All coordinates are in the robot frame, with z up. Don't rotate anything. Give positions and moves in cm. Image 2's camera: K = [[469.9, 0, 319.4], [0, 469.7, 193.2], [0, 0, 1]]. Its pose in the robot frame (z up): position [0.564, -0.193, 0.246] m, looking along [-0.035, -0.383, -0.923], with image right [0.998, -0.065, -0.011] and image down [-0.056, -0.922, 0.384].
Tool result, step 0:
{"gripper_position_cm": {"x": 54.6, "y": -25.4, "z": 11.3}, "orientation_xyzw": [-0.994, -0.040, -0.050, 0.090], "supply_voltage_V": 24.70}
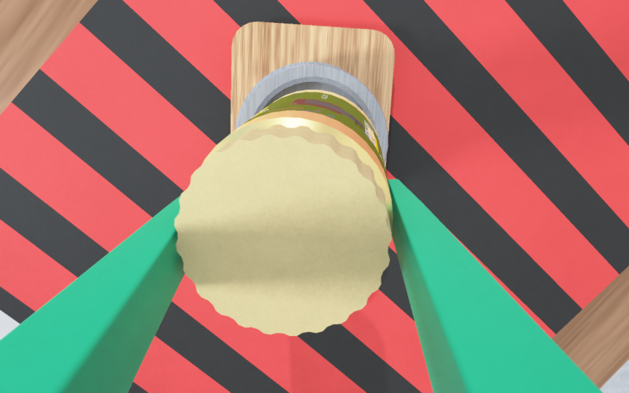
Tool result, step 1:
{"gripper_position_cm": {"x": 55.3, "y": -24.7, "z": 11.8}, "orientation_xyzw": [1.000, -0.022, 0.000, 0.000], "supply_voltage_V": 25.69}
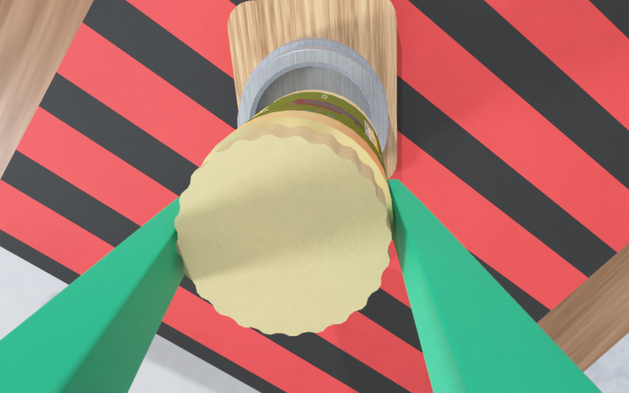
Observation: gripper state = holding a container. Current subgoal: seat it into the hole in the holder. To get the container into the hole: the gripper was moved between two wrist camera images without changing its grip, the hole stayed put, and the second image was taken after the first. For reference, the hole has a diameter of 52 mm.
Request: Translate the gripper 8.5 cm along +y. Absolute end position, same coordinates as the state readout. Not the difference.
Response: {"x": 55.3, "y": -16.2, "z": 11.8}

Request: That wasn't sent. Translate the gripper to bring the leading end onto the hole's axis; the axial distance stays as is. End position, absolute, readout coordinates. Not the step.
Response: {"x": 55.2, "y": -24.3, "z": 11.8}

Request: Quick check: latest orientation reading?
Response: [1.000, -0.022, 0.000, 0.000]
